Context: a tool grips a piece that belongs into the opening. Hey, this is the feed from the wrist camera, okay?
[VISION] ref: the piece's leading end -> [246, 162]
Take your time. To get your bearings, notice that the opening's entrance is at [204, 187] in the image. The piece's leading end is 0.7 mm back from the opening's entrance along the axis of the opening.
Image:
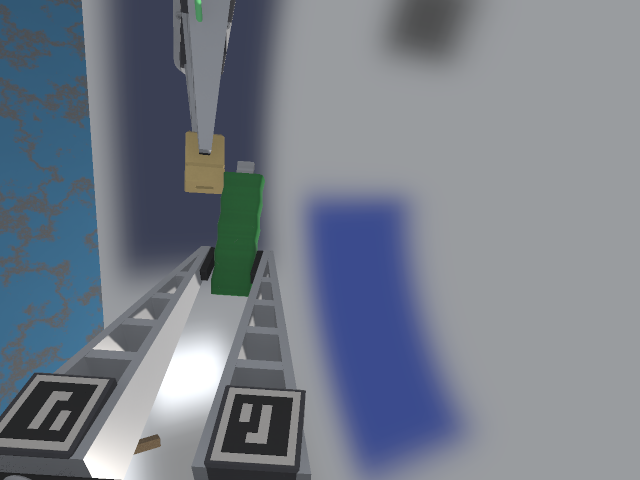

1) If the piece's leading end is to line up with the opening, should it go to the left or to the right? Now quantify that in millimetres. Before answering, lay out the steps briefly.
Tip at [246, 162], opening at [204, 187]
Gap along the axis ≈ 0.7 mm
Pushed straight in, it lands at [246, 160]
Its miss has a component of 42.1 px to the right
Scale that way ≈ 2.61 px/mm
Offset = 42.1 / 2.61 = 16.1 mm
=> 16.1 mm left

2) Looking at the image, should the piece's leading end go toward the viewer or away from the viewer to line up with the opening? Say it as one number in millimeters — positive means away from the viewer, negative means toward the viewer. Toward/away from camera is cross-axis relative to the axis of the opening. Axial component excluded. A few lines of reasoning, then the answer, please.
Tip at [246, 162], opening at [204, 187]
Gap along the axis ≈ 0.7 mm
Pushed straight in, it lands at [246, 160]
Its miss has a component of 28.3 px toward the viewer
Scale that way ≈ 1.2 px/mm
Offset = 28.3 / 1.2 = 23.6 mm
=> 23.6

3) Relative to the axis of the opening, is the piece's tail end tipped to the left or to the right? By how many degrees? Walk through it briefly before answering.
Tip at [246, 162]
30 mm back along its center line: [237, 241]
If it were straight, that would be at [249, 238]
The difference has a component of 10.6 px to the left
At about 2.89 px/mm, that's 10.6 / 2.89 = 3.7 mm
Its tail end leans asin(3.7 / 30) = 7° that way, so its tip points to the right
=> 7° left

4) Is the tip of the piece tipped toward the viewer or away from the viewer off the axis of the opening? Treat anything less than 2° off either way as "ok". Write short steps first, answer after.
If it were straight, the piece would be seen about 60° from end-on
It's seen about 70° from end-on
Its tail end leans 70 - 60 = 10° away from the viewer, so its tip points toward the viewer
=> Toward

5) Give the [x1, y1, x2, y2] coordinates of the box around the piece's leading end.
[237, 160, 254, 163]

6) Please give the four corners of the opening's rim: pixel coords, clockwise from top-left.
[195, 185], [213, 187], [212, 189], [195, 188]

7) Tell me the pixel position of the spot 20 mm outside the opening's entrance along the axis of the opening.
[204, 232]
